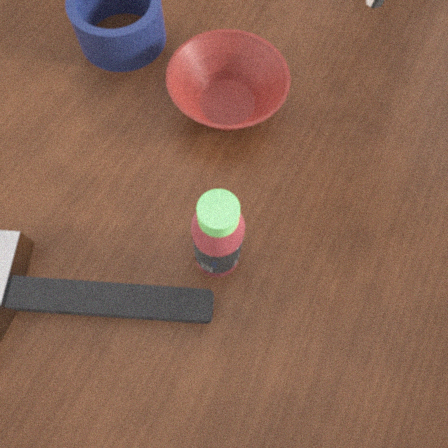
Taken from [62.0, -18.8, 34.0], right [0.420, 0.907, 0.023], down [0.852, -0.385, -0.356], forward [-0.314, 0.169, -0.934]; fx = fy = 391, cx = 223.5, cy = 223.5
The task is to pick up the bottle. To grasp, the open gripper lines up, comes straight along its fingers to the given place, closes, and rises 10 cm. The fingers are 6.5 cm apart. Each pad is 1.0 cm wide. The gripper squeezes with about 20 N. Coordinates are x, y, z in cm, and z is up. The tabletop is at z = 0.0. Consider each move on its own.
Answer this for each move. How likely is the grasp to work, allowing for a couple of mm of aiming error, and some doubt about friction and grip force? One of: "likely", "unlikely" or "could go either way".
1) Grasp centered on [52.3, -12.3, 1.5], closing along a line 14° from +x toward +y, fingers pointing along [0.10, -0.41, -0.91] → unlikely
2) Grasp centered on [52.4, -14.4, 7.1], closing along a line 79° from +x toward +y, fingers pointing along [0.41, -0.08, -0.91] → likely
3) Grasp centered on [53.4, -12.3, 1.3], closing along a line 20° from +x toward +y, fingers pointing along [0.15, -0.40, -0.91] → unlikely
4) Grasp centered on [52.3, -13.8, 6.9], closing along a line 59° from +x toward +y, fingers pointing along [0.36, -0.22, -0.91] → likely
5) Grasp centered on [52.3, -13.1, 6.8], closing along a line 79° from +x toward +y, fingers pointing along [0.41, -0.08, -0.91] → could go either way
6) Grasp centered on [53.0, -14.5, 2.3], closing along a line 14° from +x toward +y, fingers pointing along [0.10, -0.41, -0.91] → likely
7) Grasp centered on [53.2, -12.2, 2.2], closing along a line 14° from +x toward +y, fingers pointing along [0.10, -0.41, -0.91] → unlikely
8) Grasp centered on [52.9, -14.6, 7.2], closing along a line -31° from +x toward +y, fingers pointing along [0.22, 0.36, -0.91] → likely
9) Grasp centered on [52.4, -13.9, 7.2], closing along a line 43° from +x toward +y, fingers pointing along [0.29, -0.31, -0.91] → likely
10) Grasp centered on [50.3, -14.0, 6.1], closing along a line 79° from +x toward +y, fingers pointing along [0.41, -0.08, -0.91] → unlikely
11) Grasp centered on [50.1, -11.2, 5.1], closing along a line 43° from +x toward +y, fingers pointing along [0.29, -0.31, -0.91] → unlikely
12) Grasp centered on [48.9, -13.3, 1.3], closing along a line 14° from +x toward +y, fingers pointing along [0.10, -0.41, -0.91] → unlikely
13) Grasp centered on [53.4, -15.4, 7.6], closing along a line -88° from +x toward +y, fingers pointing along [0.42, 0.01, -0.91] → likely
